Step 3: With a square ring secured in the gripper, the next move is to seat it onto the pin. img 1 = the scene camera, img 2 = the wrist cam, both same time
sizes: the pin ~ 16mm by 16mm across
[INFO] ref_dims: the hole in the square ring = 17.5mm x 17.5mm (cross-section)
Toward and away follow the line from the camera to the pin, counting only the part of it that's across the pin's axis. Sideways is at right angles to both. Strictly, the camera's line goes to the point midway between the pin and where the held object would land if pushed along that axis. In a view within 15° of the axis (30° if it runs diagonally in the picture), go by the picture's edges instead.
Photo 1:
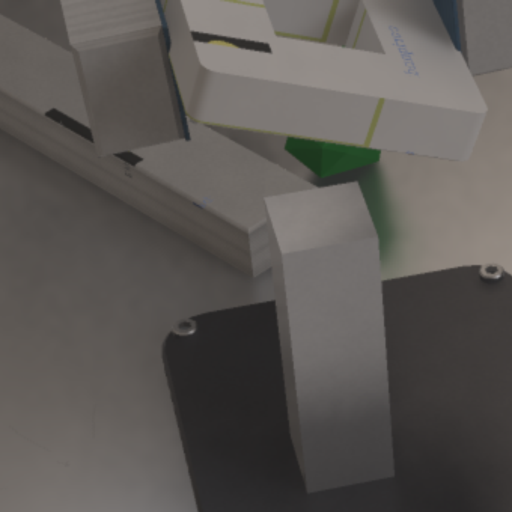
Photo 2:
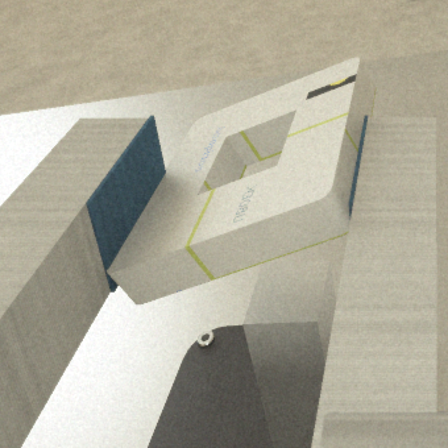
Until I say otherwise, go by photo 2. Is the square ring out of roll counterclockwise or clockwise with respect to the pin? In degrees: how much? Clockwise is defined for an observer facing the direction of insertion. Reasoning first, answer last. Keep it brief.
Across its lower end, its midline runs from [179, 214] to [368, 146]
Matched to the pin, that would run from [179, 214] to [368, 146]
So it's rolled about 0°
Answer: 0°
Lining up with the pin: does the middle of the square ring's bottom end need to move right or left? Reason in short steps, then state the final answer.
Lower end at [271, 181], pin at [288, 290]
Gap along the axis ≈ 29.9 mm
Pushed straight on, it lands at [292, 286]
Its miss has a component of 4.3 px right
Scale that way ≈ 4.71 px/mm
Offset = 4.3 / 4.71 = 0.9 mm
Answer: left
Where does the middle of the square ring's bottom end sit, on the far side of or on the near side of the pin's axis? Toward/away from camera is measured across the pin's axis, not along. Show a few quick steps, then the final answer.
Photo 2: lower end at [271, 181], pin at [288, 290]
Photo 1: lower end at [304, 66], pin at [320, 216]
Let g be the gap along the axis, d the offset away from photo 2's camera, and s the offset to the right in photo 2
s ≈ 0.9 mm
In photo 2 it looks 20.8 mm out along the axis: 0.68 g + 0.74 d = 20.8
In photo 1 it looks 23.4 mm out along the axis: 0.81 g - 0.51 d - 0.3 s = 23.4
Solving: g = 29.7 mm, d = 0.8 mm
Answer: far side
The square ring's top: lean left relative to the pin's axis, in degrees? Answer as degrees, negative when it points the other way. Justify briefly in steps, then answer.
Lower end at [271, 181]
10 mm back along its center line: [246, 145]
If it were straight, that would be at [263, 142]
The difference has a component of 17.4 px left
At about 5.25 px/mm, that's 17.4 / 5.25 = 3.3 mm
Its top leans asin(3.3 / 10) = 19° that way, so its lower end points right
Answer: 19
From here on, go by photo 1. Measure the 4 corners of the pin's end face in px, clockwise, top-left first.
[263, 197], [357, 181], [378, 236], [281, 253]
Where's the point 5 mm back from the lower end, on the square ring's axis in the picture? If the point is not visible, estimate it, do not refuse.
[312, 38]
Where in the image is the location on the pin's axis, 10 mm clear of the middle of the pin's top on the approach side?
[315, 167]
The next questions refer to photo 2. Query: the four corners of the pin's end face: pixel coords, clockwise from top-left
[262, 262], [329, 259], [317, 321], [242, 324]
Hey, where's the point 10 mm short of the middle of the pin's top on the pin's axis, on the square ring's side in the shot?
[281, 257]
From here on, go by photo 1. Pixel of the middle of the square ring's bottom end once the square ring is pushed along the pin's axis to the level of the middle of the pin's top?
[318, 221]
